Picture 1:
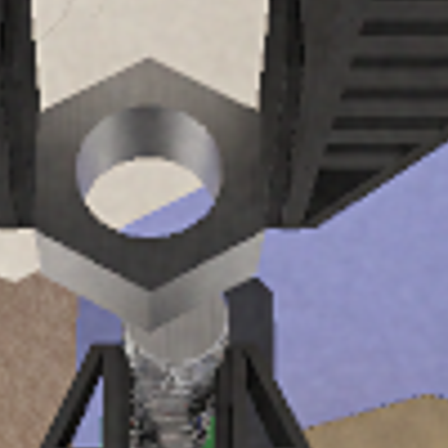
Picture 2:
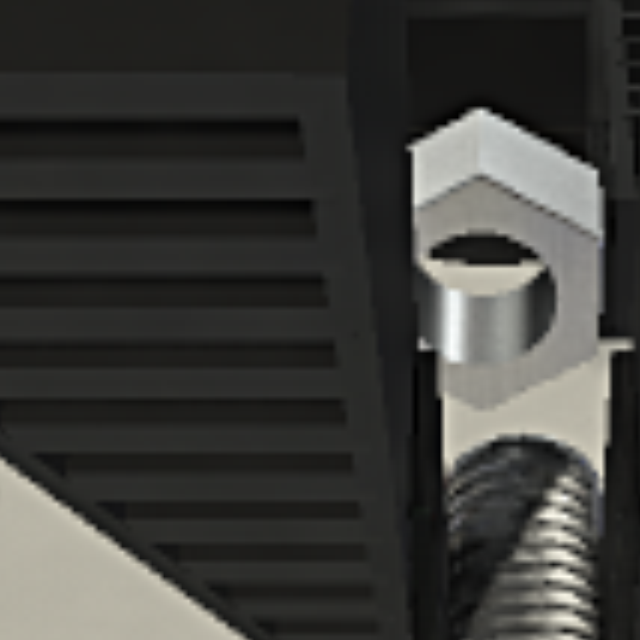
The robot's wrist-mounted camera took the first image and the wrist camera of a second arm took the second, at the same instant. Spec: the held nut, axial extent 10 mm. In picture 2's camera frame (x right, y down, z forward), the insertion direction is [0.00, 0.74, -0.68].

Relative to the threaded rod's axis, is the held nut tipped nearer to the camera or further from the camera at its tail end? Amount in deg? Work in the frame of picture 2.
0°
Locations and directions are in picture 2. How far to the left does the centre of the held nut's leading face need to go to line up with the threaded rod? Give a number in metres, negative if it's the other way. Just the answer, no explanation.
-0.0031
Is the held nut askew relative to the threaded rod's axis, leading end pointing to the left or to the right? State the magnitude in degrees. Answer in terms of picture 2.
0°
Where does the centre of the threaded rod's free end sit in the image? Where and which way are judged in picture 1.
(175, 314)
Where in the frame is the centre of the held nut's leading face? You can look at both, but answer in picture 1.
(148, 219)
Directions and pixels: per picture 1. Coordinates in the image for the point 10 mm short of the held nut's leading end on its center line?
(149, 170)
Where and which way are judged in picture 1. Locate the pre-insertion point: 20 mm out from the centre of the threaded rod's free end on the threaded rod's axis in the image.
(181, 242)
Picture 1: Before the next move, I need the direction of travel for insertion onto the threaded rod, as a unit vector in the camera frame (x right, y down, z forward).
[0.00, 0.40, 0.91]
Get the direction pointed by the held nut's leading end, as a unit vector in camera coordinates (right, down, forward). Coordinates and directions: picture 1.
[0.00, 0.40, 0.91]
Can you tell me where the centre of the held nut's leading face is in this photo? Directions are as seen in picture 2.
(481, 301)
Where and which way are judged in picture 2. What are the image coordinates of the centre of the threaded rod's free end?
(521, 496)
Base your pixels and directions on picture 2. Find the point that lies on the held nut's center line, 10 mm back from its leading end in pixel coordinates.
(482, 233)
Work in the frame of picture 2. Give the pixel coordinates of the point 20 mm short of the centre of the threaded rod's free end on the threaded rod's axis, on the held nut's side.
(520, 331)
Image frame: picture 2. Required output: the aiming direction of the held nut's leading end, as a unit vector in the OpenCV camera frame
[0.00, 0.74, -0.68]
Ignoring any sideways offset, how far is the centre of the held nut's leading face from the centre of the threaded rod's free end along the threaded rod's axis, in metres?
0.0246 m
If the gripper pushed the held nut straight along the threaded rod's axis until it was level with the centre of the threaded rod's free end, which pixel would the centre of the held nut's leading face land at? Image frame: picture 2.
(477, 500)
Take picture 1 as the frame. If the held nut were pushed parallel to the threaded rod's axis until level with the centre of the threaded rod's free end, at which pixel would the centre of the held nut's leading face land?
(146, 311)
